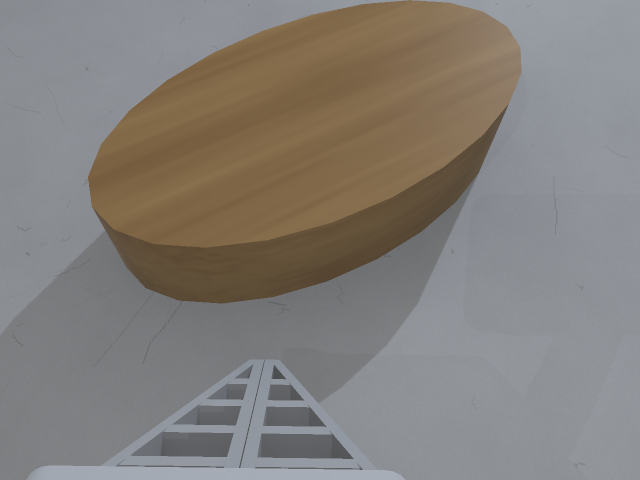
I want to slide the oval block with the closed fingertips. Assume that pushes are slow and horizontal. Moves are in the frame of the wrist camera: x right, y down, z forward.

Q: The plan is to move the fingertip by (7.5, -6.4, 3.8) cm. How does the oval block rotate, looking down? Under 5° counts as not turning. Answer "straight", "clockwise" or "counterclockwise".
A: straight
